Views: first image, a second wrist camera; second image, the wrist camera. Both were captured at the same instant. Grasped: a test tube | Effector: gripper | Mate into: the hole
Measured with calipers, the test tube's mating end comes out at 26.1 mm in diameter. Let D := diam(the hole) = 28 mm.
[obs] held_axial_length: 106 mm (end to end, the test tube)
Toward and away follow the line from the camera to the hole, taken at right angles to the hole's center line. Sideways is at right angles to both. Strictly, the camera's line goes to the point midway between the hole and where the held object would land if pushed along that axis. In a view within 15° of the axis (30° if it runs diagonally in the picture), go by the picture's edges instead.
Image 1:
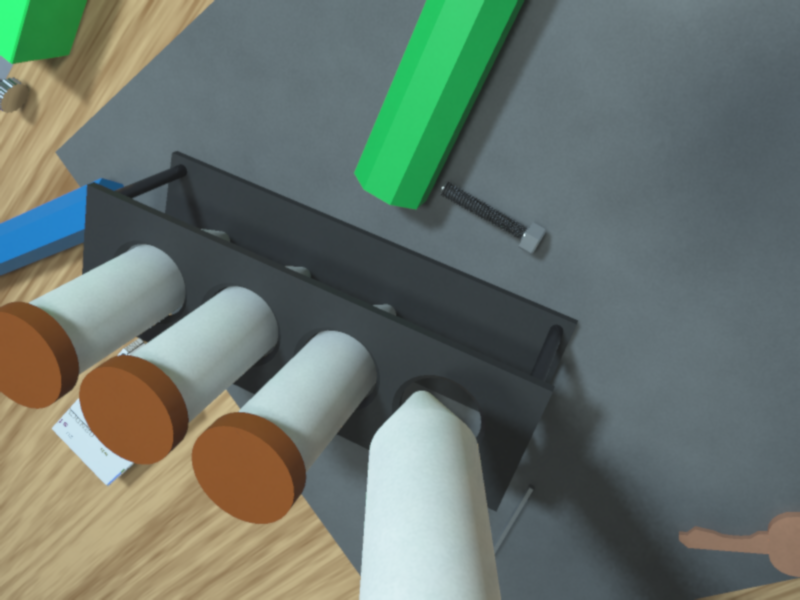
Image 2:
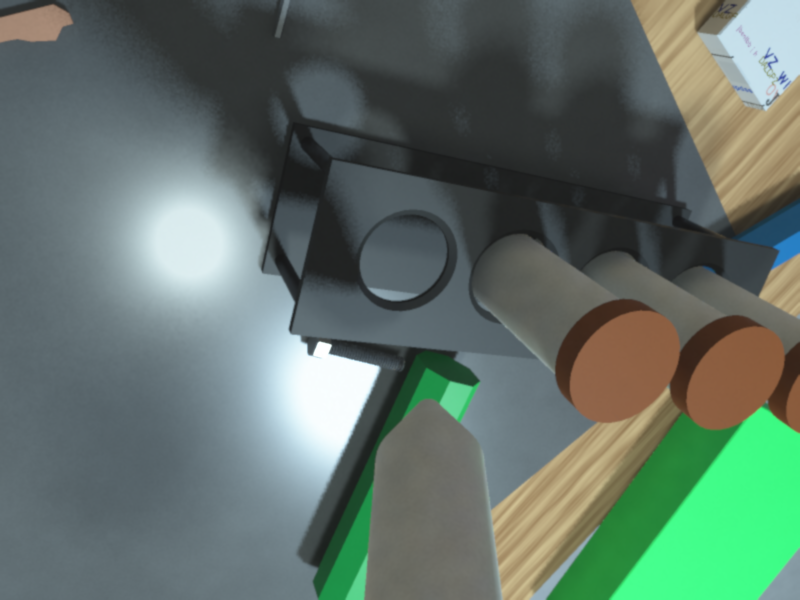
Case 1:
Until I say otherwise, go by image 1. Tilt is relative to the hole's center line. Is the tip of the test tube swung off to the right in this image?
No.

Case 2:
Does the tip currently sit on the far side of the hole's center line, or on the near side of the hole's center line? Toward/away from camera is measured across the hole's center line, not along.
Near side
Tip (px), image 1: (421, 401)
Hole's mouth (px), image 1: (437, 418)
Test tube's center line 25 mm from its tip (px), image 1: (424, 459)
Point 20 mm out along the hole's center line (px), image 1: (417, 453)
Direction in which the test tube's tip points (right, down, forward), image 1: [0.00, -0.43, 0.90]
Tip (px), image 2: (428, 409)
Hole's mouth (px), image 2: (407, 261)
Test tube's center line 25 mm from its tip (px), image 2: (429, 467)
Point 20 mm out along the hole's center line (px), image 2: (432, 288)
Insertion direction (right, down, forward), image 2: [-0.33, -0.40, 0.85]
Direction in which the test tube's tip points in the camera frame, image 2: [0.02, -0.42, 0.91]
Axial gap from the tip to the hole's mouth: 34.2 mm
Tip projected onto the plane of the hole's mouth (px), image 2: (388, 350)
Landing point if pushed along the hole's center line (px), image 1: (458, 343)

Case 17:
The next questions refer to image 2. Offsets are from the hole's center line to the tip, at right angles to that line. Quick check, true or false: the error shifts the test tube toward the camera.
False

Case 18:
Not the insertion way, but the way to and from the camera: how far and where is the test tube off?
20.2 mm too far from the camera
